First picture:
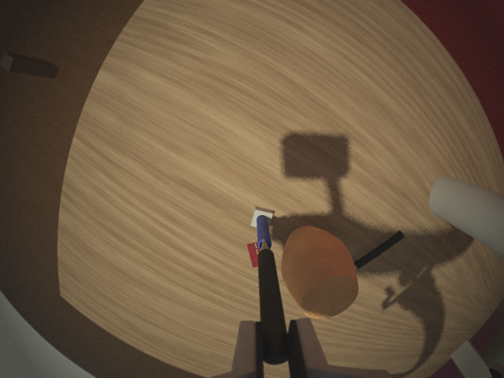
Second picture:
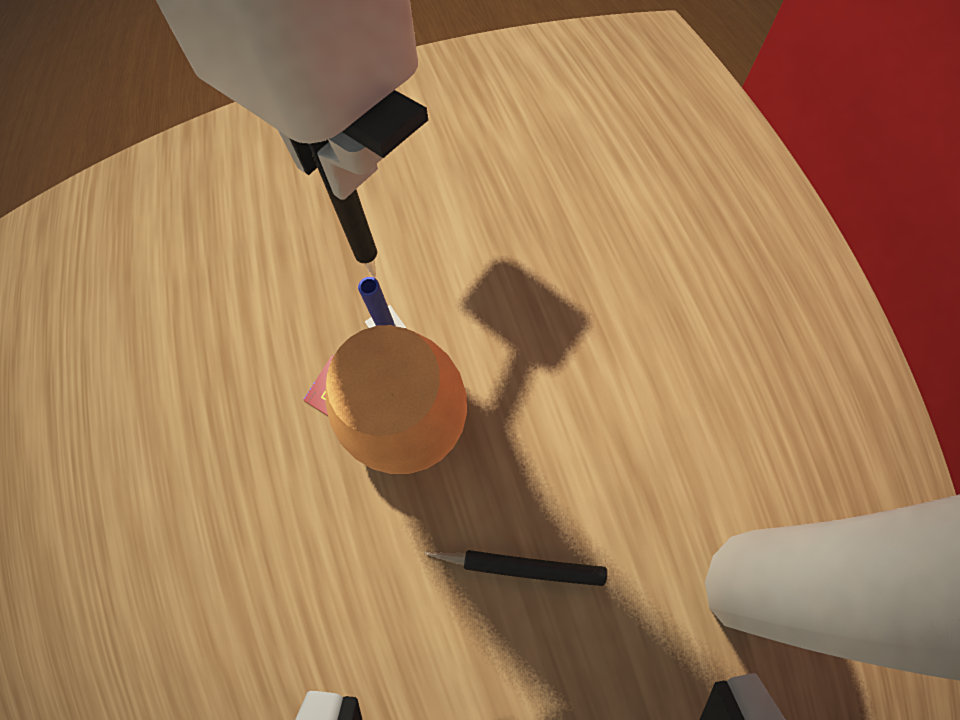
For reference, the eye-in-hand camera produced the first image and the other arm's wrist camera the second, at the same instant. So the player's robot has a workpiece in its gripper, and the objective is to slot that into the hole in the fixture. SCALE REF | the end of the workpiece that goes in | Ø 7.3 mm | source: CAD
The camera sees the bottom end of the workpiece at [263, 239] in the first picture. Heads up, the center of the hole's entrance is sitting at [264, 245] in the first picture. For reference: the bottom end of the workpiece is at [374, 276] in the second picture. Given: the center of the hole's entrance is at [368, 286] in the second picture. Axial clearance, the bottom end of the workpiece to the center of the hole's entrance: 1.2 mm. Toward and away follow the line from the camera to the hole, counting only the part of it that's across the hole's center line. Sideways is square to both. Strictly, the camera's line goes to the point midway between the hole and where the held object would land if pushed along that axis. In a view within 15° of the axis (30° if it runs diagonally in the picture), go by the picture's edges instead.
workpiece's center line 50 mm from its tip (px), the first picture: [268, 282]
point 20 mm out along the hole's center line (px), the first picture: [266, 259]
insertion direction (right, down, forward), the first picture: [0.00, -0.25, 0.97]
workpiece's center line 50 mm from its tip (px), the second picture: [353, 220]
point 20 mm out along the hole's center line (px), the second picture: [360, 266]
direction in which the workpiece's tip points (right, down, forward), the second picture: [0.01, 0.32, 0.95]
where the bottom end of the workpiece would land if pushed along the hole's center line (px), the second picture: [375, 277]
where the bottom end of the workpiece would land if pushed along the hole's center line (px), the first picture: [263, 238]
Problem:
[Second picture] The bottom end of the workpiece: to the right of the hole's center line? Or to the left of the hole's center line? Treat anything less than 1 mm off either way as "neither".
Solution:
right
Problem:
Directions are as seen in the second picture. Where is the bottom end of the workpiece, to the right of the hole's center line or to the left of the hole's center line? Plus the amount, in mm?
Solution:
right, 4.8 mm
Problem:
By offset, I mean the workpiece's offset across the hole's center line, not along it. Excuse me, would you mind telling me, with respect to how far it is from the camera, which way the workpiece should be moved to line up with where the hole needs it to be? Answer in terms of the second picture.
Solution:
Nearer the camera
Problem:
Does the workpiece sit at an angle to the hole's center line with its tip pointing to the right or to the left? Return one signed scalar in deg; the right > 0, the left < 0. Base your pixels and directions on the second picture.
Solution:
0.0
